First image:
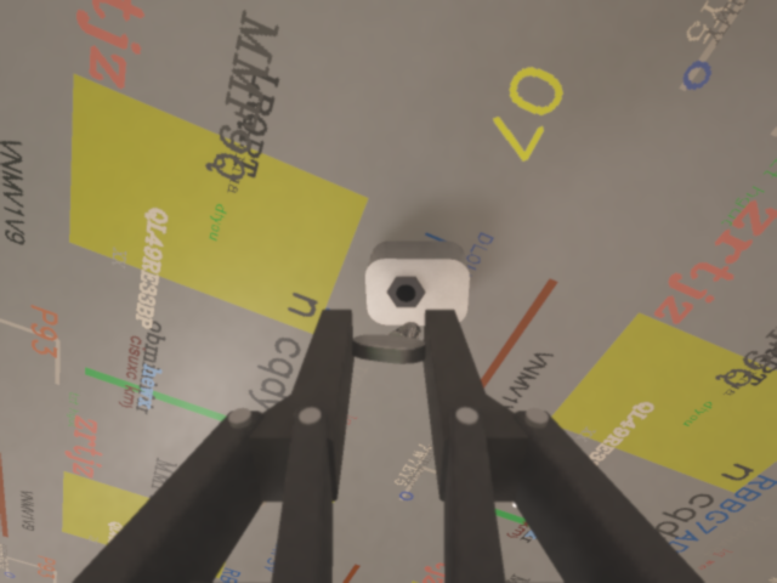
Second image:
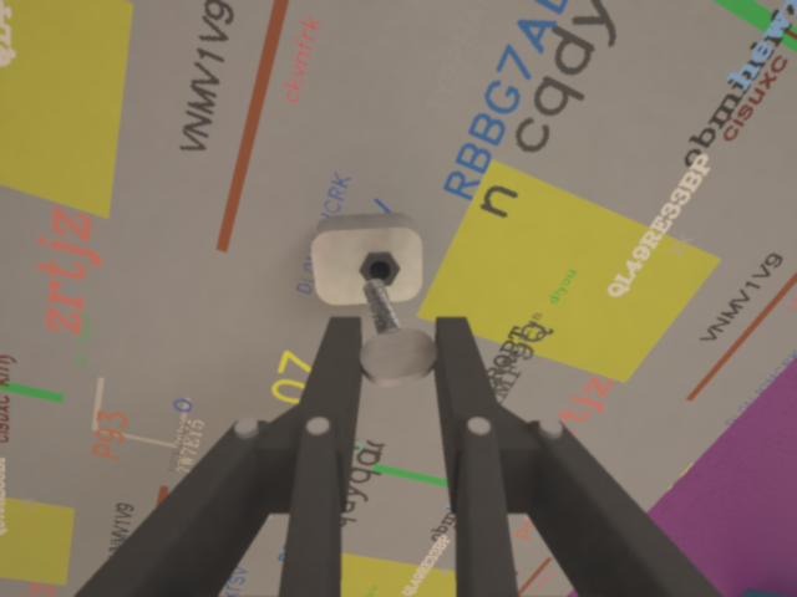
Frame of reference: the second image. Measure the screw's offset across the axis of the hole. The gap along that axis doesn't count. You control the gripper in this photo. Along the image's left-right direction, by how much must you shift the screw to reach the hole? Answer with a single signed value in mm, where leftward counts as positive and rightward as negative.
-3.0 mm
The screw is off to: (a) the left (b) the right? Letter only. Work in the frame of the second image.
a
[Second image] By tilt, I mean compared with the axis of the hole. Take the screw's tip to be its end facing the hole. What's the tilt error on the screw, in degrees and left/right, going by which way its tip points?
12° left
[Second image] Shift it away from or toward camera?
Away
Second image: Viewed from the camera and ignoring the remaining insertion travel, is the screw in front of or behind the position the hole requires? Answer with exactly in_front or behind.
in_front
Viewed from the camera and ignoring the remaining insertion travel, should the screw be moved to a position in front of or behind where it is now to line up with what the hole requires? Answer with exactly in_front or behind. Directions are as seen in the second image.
behind
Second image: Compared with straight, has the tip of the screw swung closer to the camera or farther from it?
closer
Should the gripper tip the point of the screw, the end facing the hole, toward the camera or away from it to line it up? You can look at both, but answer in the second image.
Away from it
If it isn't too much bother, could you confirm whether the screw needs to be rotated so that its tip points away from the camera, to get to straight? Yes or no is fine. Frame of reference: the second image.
Yes
